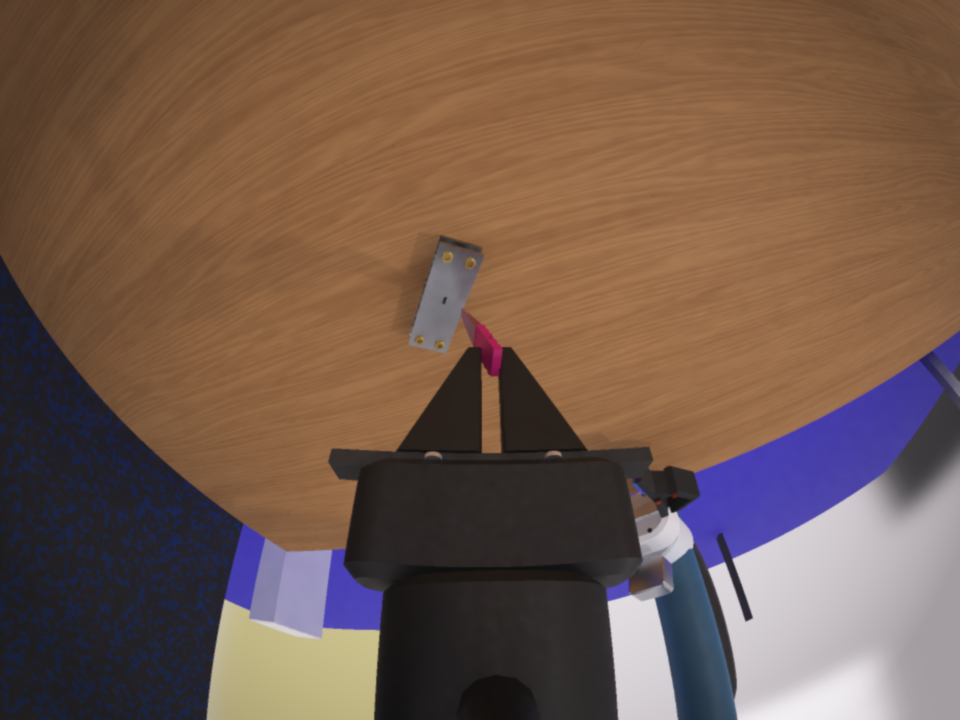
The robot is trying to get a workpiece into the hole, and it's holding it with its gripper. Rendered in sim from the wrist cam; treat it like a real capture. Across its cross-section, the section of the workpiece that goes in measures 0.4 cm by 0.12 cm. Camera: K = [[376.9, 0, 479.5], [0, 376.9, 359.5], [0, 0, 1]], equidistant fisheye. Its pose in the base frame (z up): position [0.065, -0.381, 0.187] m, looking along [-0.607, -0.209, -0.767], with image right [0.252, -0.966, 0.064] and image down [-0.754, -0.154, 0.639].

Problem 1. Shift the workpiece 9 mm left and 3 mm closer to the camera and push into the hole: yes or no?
No. Swing the workpiece's rear end 10° left and 15° farther from the camera, pivoting on its leading end. Turn it 12° clockwise, as seen from its rear end. Then make that move, and push it straight in.

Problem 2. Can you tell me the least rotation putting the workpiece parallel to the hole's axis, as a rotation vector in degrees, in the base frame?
[-6, -17, 0]

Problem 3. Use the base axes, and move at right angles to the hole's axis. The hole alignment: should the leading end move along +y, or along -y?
+y

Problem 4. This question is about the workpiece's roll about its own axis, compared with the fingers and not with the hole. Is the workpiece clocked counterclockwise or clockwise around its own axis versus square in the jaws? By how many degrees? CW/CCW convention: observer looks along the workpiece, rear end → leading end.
Unclear from this view: probably between 29° clockwise and 7° counterclockwise. I'd look again from closer, or from another side.

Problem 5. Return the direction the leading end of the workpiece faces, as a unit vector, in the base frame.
[-0.29, 0.11, -0.95]

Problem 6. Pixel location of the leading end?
(462, 312)

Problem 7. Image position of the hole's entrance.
(444, 300)

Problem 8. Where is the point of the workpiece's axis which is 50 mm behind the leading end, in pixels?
(486, 348)

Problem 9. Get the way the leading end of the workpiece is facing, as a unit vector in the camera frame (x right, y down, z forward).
[-0.24, -0.41, 0.88]

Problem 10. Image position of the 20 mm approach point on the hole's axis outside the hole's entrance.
(444, 321)

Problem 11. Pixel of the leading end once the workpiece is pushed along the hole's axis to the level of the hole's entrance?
(461, 304)

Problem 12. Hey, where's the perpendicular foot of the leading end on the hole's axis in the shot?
(444, 308)

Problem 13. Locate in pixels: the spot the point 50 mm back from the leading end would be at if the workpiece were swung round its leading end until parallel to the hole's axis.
(465, 377)

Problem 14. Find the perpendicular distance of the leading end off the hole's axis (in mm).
9 mm
